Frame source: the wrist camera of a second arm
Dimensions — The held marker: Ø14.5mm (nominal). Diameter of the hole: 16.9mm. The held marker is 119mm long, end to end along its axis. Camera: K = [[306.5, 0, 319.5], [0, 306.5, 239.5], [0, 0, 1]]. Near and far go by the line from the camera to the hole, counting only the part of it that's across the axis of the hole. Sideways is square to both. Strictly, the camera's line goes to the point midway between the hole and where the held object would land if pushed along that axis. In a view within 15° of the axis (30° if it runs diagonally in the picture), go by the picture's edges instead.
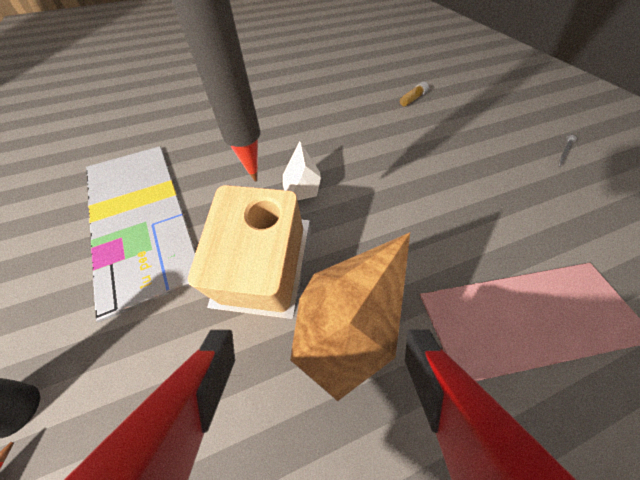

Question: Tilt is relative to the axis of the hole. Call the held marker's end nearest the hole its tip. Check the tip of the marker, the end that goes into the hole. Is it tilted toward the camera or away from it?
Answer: Toward the camera
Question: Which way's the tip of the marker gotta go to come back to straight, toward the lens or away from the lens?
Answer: Away
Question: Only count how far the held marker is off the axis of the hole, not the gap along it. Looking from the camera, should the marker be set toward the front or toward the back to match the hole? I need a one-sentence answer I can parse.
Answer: It should be set toward the front.
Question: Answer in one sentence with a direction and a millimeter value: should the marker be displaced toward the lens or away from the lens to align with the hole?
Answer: It should be displaced 3.7 mm toward the lens.
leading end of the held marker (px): (255, 180)
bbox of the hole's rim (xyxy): [246, 199, 279, 227]
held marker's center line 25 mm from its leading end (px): (242, 135)
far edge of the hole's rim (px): (257, 200)
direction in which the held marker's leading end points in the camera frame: [0.03, 0.53, 0.85]
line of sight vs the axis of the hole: 33°
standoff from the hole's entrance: 21.6 mm
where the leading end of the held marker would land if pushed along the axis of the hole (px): (265, 205)
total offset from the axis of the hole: 4.6 mm
